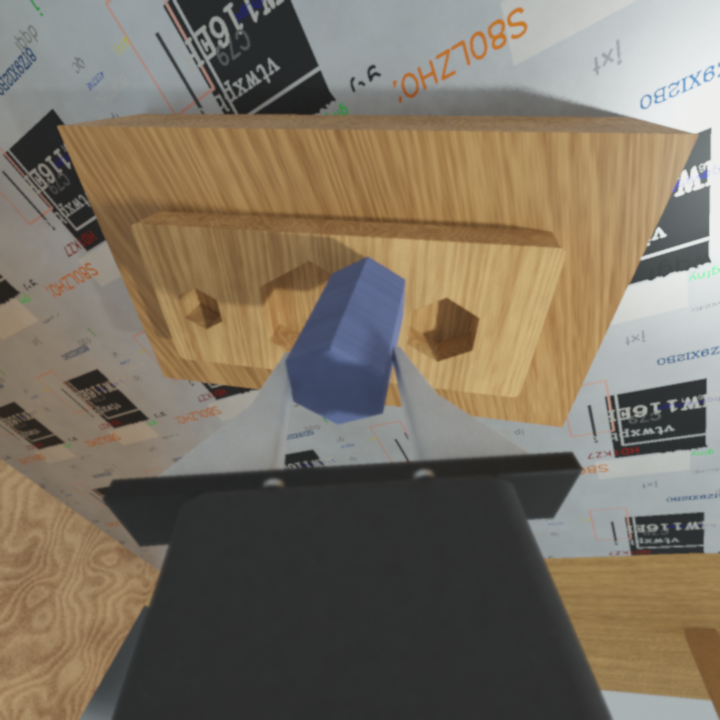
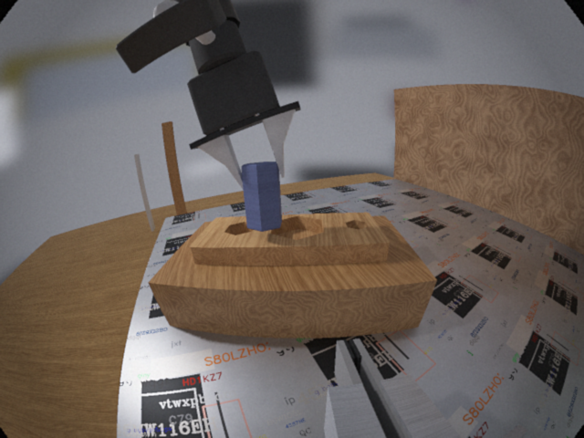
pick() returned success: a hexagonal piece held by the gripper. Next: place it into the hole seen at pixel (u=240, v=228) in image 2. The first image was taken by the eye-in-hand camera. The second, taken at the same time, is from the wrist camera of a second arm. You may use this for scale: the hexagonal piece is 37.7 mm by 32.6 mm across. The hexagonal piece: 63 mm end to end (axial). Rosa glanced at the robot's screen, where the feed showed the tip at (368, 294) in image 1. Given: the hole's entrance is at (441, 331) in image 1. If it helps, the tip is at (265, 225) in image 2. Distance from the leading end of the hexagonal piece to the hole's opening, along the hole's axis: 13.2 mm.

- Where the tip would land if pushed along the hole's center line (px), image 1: (373, 281)

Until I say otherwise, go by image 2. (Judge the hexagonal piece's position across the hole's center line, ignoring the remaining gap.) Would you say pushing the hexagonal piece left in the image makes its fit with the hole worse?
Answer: No

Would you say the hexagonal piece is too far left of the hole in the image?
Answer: No
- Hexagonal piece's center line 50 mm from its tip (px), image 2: (261, 175)

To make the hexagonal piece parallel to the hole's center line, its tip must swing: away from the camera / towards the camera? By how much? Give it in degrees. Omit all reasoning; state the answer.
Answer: Away, 3°

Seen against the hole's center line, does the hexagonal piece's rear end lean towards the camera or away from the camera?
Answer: Away
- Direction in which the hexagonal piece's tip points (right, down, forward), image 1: [0.20, -0.64, 0.74]
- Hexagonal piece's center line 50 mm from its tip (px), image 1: (343, 366)
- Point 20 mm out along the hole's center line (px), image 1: (441, 354)

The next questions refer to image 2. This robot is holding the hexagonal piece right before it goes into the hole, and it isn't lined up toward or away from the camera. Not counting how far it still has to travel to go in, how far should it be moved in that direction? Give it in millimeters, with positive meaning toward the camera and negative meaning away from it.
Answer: -33.7 mm

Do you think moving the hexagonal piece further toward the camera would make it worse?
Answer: Yes

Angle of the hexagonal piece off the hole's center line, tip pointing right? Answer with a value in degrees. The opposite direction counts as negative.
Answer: -2

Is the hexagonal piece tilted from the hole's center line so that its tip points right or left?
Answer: Left
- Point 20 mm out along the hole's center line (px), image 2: (237, 212)
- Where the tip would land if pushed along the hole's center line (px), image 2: (266, 237)

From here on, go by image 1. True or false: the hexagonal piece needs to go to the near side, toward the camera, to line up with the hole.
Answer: False

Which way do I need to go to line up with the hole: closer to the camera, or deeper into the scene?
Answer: Deeper into the scene.

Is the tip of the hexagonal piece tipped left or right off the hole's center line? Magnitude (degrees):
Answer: Right, 1°
